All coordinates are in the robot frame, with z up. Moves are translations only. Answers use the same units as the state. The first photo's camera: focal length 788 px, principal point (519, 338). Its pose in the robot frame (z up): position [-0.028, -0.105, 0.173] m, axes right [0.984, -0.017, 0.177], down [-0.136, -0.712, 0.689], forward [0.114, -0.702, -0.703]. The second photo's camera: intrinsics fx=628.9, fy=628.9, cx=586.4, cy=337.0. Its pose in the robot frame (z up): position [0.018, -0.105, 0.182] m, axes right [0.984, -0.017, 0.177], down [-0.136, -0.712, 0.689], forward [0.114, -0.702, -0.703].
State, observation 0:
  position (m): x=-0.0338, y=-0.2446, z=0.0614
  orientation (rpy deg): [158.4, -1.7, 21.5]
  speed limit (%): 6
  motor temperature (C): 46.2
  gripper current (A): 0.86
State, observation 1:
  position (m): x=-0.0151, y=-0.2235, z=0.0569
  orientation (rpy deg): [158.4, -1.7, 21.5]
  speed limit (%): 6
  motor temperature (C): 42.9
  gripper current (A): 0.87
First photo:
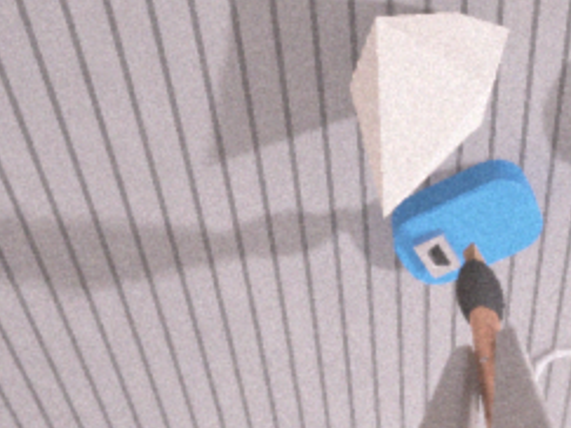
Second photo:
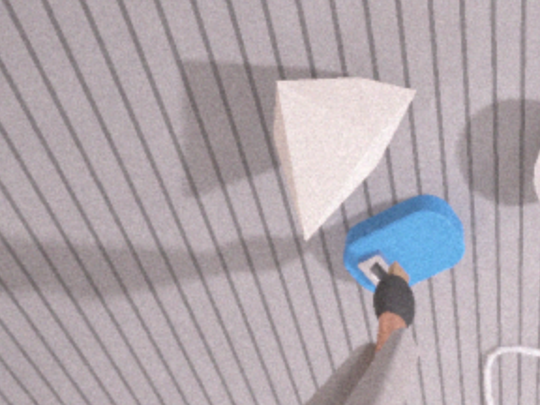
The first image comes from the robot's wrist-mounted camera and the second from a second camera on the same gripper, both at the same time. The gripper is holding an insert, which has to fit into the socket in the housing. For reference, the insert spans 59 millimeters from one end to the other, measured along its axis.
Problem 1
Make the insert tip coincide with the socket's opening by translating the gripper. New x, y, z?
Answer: x=-0.0232, y=-0.2315, z=0.0461
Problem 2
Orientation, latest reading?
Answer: [158.4, -1.7, 21.5]
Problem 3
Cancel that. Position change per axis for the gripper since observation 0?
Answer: x=0.0187, y=0.0211, z=-0.0045
